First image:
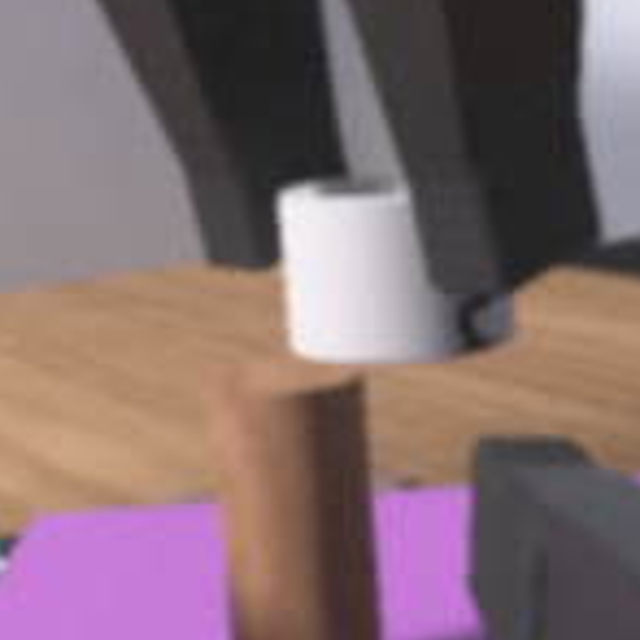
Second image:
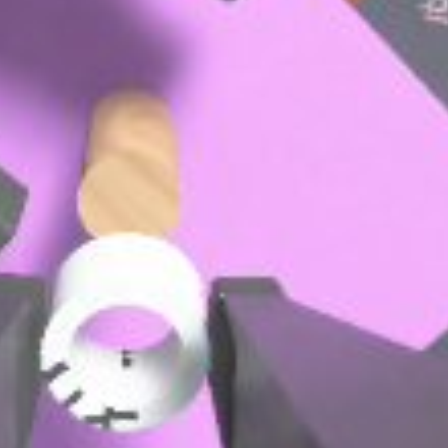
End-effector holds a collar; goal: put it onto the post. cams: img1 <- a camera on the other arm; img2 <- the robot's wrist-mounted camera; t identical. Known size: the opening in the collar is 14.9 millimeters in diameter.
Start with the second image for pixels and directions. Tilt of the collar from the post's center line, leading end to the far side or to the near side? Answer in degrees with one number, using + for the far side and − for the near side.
0
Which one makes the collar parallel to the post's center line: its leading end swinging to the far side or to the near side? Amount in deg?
0°
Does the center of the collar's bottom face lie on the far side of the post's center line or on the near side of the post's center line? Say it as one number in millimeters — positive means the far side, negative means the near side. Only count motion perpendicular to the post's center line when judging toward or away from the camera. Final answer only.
15.0
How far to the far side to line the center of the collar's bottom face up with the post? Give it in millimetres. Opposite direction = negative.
-15.0
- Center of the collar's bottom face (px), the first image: [403, 340]
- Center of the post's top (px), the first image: [285, 373]
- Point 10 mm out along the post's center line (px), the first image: [276, 262]
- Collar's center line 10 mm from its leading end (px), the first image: [396, 235]
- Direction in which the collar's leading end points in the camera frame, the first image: [0.08, 0.99, 0.15]
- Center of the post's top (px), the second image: [129, 202]
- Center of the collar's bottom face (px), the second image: [127, 303]
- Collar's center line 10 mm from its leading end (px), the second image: [126, 339]
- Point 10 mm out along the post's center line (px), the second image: [129, 232]
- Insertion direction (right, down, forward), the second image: [-0.03, -0.34, 0.94]
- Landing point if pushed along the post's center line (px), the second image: [127, 302]
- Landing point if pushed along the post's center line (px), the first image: [403, 342]
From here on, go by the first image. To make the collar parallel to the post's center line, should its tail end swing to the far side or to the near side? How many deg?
0°
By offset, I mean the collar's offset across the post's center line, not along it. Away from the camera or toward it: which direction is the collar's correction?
Toward the camera.
